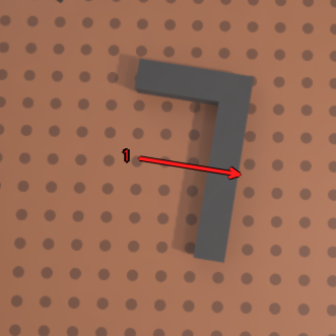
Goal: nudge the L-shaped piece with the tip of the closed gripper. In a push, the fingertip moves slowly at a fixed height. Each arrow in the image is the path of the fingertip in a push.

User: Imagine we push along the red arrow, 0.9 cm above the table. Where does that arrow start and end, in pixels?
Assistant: From [140, 158] to [238, 174]

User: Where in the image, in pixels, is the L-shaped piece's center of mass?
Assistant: [209, 140]

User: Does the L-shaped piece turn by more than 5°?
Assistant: Yes
